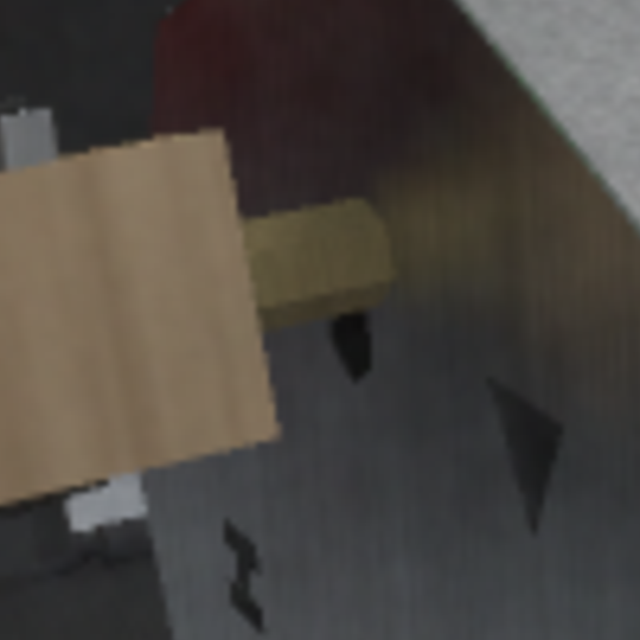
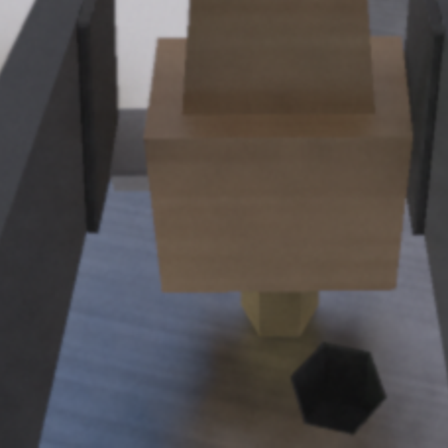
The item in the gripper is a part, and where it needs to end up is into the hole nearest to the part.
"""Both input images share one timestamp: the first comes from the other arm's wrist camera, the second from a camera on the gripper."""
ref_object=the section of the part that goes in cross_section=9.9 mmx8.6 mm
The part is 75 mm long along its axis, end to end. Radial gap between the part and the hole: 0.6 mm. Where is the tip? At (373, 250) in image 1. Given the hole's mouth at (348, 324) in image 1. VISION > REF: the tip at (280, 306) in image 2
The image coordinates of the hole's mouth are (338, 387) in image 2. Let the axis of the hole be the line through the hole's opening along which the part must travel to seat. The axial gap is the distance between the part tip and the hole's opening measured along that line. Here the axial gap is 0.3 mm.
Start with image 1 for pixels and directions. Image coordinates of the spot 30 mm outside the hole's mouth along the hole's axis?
(39, 387)
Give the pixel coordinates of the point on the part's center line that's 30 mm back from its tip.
(55, 319)
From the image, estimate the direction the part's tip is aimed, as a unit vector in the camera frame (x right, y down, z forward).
[0.91, -0.18, 0.37]
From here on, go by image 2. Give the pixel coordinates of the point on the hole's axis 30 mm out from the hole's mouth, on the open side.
(342, 246)
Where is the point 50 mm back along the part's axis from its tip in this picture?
(279, 26)
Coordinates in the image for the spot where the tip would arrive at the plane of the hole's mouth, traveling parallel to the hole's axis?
(280, 308)
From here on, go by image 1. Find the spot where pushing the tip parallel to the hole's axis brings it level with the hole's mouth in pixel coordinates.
(376, 250)
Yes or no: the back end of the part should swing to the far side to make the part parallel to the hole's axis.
Yes
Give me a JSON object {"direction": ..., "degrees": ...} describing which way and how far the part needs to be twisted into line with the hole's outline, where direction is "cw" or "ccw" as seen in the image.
{"direction": "cw", "degrees": 13.8}
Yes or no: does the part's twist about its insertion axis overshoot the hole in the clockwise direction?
No
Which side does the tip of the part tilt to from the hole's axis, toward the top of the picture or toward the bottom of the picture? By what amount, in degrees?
Up, 1.1 deg
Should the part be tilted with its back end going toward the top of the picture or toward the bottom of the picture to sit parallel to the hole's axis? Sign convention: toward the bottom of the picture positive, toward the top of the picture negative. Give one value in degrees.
-1.1
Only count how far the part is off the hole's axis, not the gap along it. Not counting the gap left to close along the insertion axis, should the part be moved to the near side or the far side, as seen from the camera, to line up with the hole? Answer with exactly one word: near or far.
far
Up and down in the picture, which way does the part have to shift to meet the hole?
Down
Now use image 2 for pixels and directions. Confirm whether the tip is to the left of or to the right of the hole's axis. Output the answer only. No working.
Left
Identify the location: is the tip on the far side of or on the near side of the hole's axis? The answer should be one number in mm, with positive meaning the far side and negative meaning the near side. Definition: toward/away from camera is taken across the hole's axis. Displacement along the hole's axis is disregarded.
10.3
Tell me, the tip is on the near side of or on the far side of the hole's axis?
Far side
